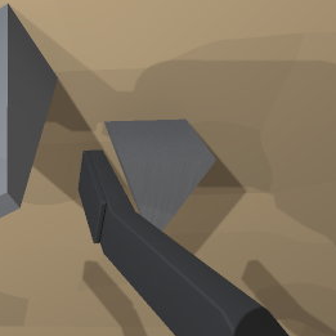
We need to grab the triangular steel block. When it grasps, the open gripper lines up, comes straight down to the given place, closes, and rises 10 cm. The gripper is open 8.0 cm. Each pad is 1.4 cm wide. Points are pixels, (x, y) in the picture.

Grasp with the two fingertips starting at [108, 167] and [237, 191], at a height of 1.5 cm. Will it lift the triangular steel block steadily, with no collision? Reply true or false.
true
